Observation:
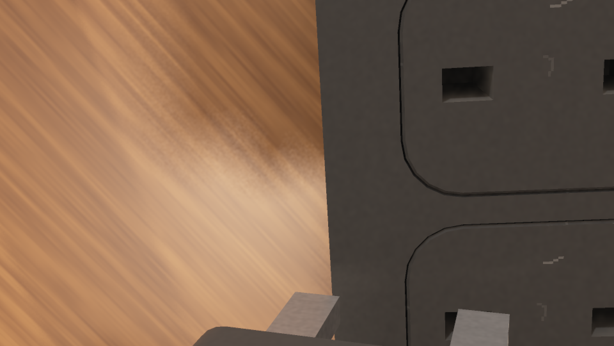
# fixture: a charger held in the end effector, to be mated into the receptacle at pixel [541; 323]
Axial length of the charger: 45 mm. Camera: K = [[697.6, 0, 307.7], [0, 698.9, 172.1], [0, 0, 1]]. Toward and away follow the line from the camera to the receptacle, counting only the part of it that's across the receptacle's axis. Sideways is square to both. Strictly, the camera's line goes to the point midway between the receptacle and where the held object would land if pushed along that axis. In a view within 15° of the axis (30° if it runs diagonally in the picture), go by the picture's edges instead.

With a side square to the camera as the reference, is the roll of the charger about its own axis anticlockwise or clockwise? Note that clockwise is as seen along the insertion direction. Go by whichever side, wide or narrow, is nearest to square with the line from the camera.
anticlockwise
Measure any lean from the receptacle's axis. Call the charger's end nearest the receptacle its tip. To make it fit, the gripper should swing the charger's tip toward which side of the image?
Left
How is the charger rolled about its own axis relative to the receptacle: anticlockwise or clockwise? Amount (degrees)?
2° clockwise
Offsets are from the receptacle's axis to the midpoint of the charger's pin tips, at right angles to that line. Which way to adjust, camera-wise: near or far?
Far.
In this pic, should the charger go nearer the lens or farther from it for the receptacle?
Farther
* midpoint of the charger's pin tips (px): (398, 314)
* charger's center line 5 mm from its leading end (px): (391, 332)
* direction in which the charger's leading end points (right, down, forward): [0.30, -0.27, 0.92]
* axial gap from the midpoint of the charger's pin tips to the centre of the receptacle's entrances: 13.7 mm
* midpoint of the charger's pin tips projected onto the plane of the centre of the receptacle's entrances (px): (392, 273)
